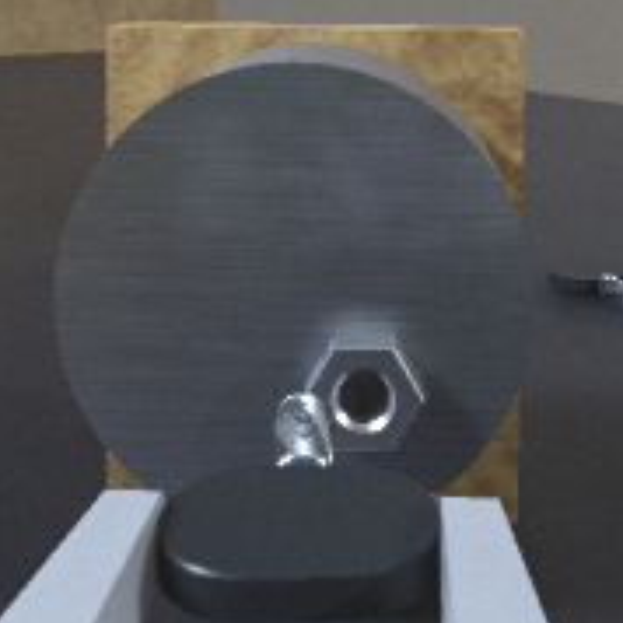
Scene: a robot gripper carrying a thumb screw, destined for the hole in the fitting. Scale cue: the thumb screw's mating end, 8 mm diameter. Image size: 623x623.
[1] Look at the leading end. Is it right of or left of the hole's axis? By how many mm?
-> Left, 8.5 mm
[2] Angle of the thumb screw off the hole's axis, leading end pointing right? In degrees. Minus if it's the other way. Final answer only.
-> -5
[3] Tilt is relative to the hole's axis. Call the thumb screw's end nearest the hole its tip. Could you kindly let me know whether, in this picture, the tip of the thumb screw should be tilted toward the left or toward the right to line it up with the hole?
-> The tip should be tilted toward the right.
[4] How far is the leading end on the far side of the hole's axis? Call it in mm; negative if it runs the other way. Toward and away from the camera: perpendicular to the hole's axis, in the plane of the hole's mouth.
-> -6.3
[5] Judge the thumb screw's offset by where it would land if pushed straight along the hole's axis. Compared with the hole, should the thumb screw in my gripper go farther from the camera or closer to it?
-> It should go farther from the camera.
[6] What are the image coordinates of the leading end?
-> (303, 419)
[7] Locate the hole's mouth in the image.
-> (363, 400)
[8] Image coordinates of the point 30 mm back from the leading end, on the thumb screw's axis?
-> (299, 548)
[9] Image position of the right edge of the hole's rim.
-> (390, 404)
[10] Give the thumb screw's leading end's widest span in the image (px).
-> 56 px
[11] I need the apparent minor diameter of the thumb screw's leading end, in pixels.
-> 54 px
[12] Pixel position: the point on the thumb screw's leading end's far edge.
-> (299, 446)
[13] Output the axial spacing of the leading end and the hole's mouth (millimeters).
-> 22.8 mm
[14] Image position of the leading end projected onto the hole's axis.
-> (357, 473)
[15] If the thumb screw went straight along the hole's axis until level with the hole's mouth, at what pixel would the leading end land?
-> (316, 354)
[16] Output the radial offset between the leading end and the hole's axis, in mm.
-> 10.6 mm
